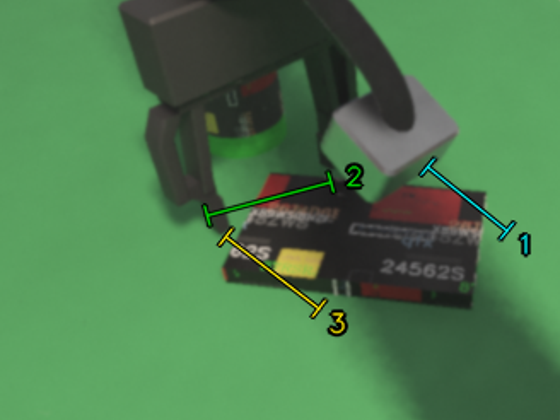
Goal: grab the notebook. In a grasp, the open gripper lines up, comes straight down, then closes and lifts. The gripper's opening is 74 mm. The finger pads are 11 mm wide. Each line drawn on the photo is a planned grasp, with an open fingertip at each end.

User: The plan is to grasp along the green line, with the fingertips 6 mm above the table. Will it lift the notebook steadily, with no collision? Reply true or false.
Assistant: false
